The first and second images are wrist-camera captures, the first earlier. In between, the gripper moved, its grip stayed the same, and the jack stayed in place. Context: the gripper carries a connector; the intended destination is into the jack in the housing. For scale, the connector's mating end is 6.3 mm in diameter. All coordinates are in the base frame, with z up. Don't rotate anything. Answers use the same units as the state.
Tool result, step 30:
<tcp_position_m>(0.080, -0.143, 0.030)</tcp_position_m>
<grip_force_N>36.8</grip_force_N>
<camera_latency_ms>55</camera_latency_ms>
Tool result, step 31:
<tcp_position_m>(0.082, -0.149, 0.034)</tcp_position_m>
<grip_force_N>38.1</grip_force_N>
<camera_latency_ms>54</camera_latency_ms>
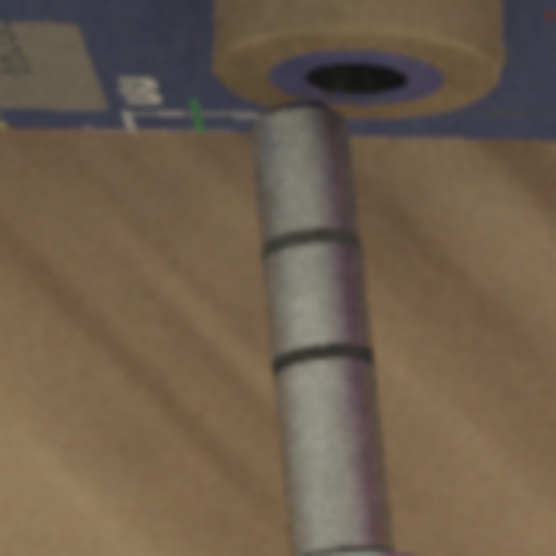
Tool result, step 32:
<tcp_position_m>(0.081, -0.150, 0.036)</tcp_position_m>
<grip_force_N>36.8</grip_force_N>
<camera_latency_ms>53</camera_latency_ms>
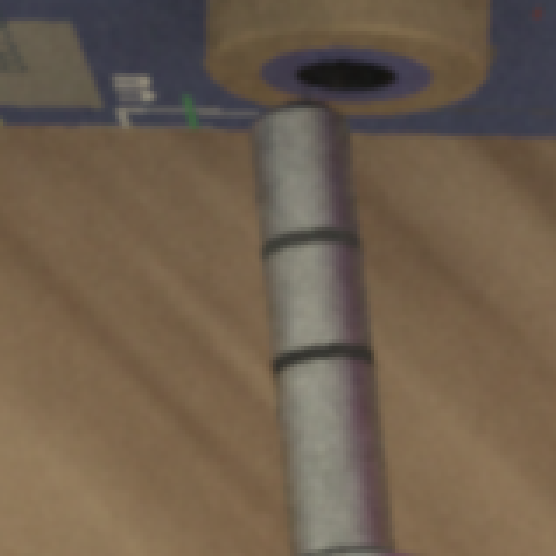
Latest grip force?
36.8 N
